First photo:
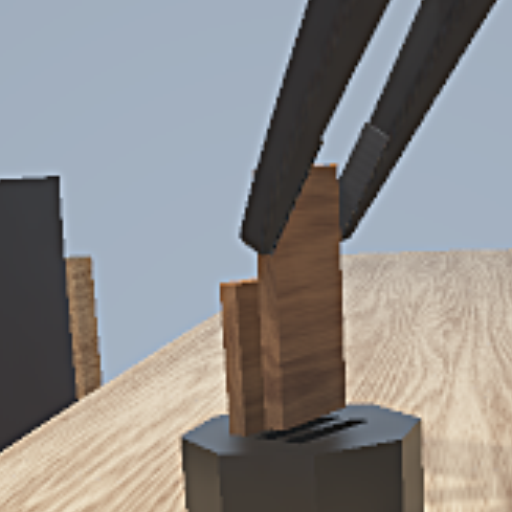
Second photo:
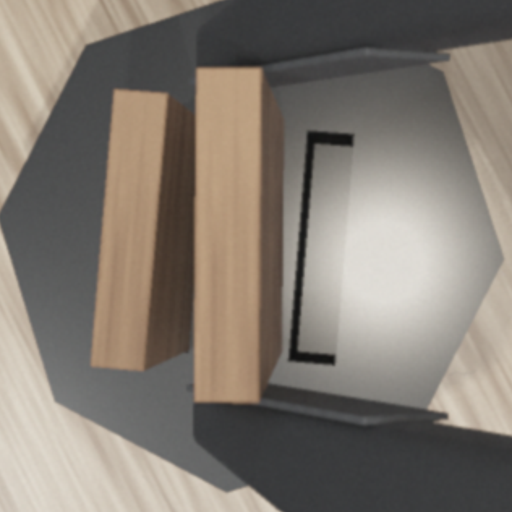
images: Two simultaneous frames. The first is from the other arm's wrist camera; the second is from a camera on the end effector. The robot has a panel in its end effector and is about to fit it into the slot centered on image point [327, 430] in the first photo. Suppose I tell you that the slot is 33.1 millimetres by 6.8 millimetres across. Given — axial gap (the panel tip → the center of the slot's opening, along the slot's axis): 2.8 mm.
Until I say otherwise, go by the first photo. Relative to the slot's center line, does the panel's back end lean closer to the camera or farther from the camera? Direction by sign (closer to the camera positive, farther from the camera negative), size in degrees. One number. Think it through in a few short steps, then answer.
If it were straight, the panel would be seen about 78° from end-on
It's seen about 76° from end-on
Its back end leans 78 - 76 = 2° closer to the camera, so its tip points farther from the camera
Final answer: 2

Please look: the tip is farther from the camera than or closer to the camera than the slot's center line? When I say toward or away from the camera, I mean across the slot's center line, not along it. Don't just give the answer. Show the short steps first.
Tip at (307, 418), slot at (327, 430)
Gap along the axis ≈ 2.8 mm
Pushed straight in, it lands at (307, 427)
Its miss has a component of 4.6 px farther from the camera
Scale that way ≈ 0.73 px/mm
Offset = 4.6 / 0.73 = 6.3 mm
Final answer: Farther

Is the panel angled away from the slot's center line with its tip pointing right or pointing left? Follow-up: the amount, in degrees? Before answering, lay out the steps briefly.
Tip at (307, 418)
50 mm back along its center line: (300, 250)
If it were straight, that would be at (297, 250)
The difference has a component of 2.3 px right
At about 3.45 px/mm, that's 2.3 / 3.45 = 0.7 mm
Its back end leans asin(0.7 / 50) = 1° that way, so its tip points left
Final answer: 1° left

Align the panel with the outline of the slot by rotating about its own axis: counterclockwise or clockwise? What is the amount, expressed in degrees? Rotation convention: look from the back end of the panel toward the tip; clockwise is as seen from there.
4° clockwise
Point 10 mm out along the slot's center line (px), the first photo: (326, 397)
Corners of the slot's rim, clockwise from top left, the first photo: (282, 441), (353, 418), (370, 420), (300, 443)
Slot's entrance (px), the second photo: (321, 247)
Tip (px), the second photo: (261, 235)
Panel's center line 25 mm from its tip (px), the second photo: (252, 235)
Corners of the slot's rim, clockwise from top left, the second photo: (306, 129), (354, 133), (335, 366), (287, 361)
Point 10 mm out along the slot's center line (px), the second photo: (318, 247)
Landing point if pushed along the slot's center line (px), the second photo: (262, 235)

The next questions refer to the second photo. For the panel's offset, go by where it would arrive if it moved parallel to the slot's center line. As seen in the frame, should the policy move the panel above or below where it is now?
Below

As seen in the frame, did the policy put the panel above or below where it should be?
Above

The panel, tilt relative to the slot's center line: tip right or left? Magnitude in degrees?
2° left

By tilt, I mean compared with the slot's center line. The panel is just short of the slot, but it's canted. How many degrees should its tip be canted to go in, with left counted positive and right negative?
-2°
